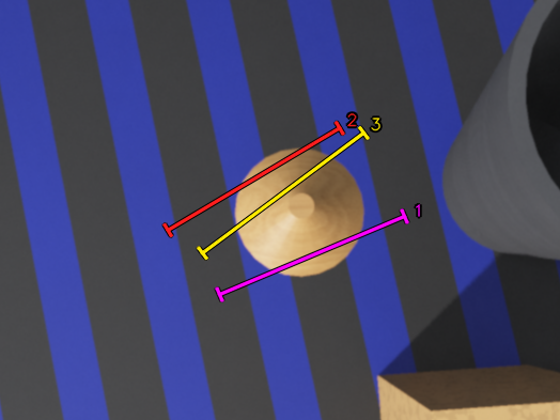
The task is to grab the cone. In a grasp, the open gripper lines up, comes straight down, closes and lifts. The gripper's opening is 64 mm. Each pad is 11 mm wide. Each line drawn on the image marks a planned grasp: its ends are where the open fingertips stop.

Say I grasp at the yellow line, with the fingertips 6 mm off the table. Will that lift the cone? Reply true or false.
false
